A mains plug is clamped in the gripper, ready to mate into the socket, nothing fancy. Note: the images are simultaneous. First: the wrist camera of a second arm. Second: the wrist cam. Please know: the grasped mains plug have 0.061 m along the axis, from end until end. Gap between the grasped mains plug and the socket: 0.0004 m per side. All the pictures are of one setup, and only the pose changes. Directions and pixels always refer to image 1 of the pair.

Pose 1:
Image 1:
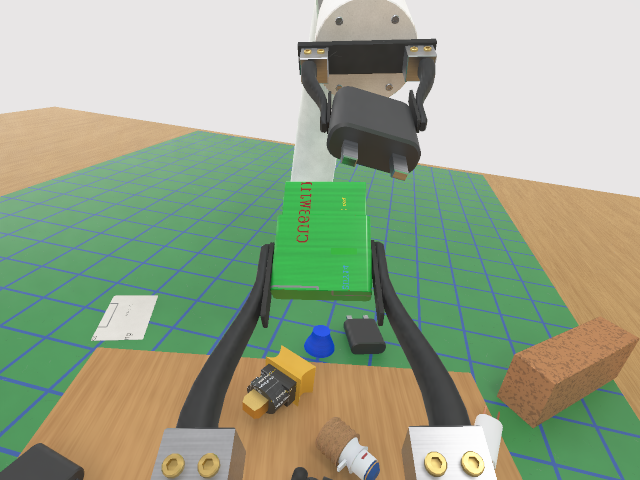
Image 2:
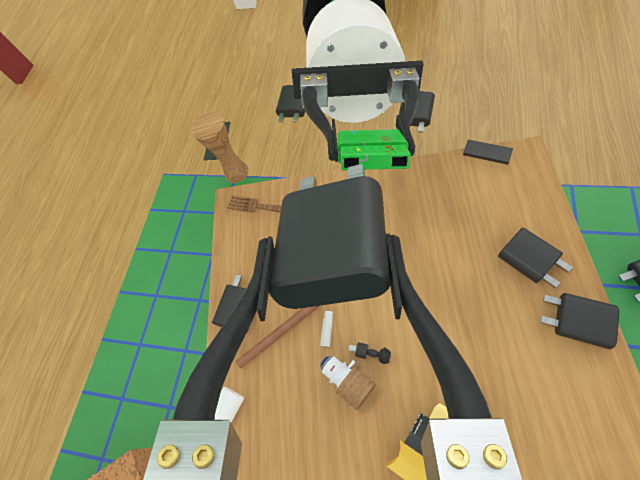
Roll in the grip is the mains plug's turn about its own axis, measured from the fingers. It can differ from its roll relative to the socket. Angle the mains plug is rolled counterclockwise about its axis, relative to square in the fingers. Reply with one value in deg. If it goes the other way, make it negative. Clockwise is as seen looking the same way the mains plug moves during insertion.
17
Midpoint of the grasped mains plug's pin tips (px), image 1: (374, 168)
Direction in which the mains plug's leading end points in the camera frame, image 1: [-0.08, 0.65, -0.75]

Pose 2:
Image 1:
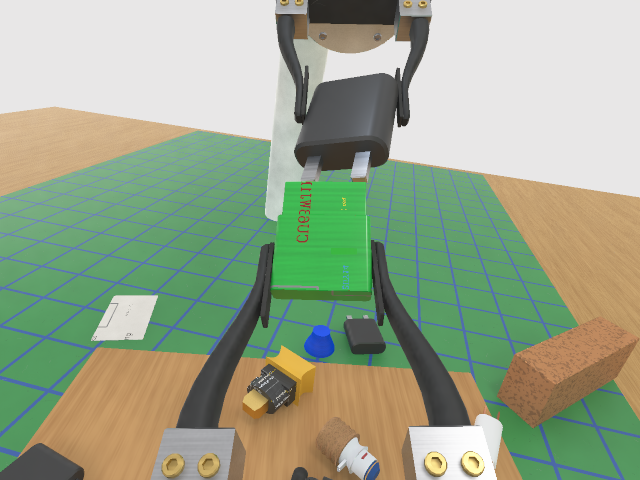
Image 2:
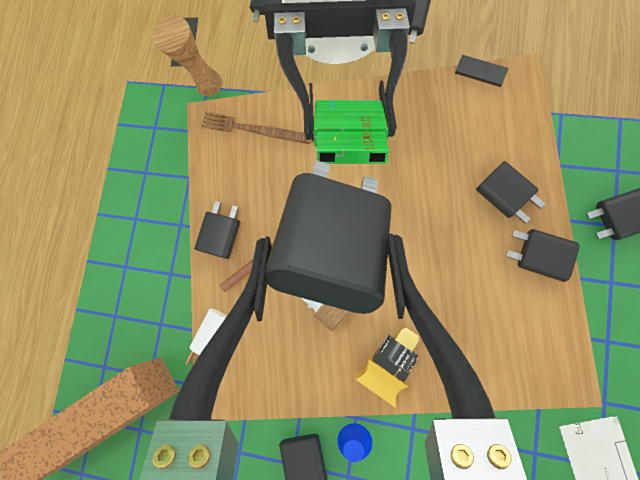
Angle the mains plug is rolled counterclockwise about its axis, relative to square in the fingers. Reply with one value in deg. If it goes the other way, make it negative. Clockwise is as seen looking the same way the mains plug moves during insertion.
-17
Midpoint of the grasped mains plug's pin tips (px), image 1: (333, 182)
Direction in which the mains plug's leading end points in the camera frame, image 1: [-0.20, 0.81, -0.54]
